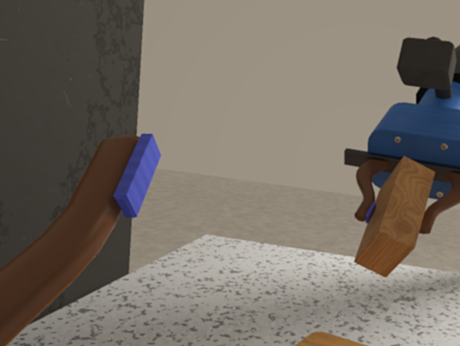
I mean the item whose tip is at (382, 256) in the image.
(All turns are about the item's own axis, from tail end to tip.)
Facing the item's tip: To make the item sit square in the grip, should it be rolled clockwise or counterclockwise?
counterclockwise
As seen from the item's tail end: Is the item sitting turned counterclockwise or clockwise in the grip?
counterclockwise
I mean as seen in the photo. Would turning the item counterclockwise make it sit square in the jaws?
yes
